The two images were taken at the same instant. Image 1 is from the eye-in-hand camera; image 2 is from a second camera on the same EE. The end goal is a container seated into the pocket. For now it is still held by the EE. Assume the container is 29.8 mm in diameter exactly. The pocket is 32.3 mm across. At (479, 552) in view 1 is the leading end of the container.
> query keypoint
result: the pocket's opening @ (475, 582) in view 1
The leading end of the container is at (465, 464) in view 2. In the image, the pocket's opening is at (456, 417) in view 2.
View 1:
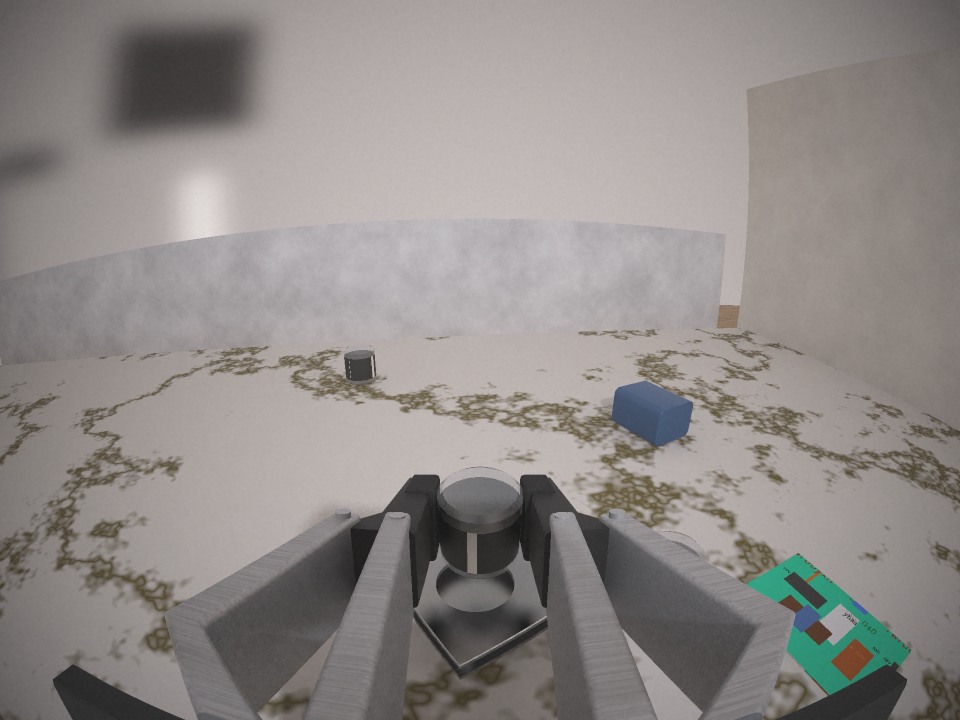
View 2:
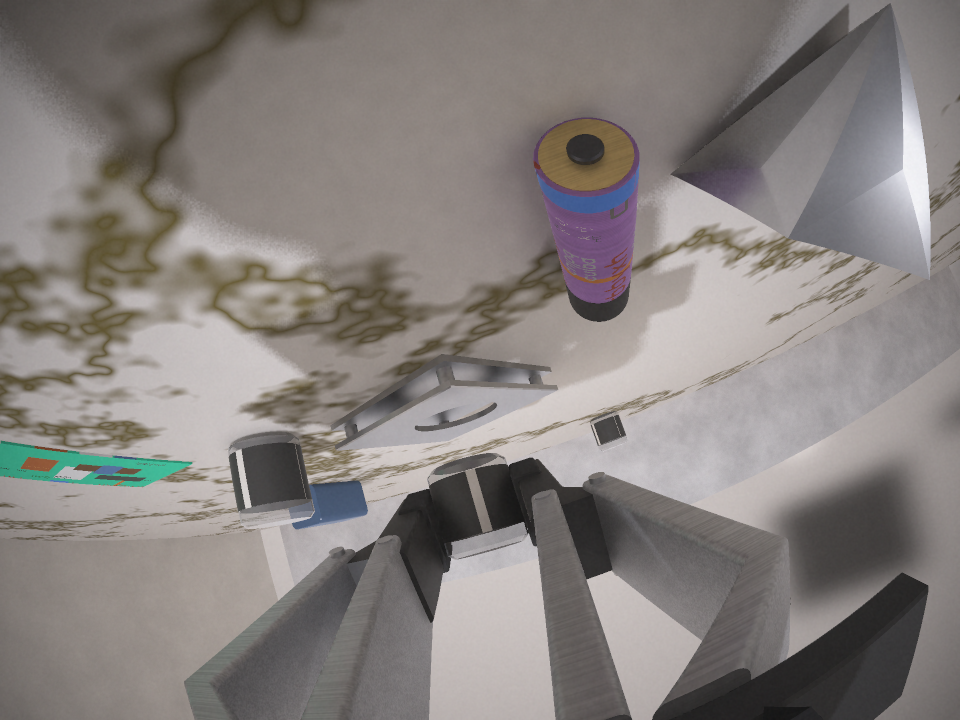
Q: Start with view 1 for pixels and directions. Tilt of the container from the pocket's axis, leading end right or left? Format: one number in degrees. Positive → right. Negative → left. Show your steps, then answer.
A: Leading end at (479, 552)
30 mm back along its center line: (480, 495)
If it were straight, that would be at (479, 490)
The difference has a component of 0.6 px right
At about 2.9 px/mm, that's 0.6 / 2.9 = 0.2 mm
Its rear end leans asin(0.2 / 30) = 0° that way
=> 0
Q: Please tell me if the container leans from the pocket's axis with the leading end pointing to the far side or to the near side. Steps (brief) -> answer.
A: Leading end at (479, 552)
30 mm back along its center line: (480, 495)
If it were straight, that would be at (479, 490)
The difference has a component of 4.3 px to the near side
At about 1.67 px/mm, that's 4.3 / 1.67 = 2.6 mm
Its rear end leans asin(2.6 / 30) = 5° that way, so its leading end points to the far side
=> Far side
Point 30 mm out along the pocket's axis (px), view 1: (474, 529)
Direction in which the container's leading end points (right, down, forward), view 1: [-0.01, 0.92, 0.39]
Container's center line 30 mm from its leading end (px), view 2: (487, 543)
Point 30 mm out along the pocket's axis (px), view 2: (479, 494)
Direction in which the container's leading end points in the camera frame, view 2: [-0.27, -0.88, 0.39]
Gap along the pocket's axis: 17.9 mm
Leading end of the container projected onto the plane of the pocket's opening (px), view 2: (451, 418)
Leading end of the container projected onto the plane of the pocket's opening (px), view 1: (479, 582)
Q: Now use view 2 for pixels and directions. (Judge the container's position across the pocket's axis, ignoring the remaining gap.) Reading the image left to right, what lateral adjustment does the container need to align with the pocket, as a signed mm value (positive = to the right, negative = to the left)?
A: +1.8 mm
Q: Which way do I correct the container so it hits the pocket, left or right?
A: right
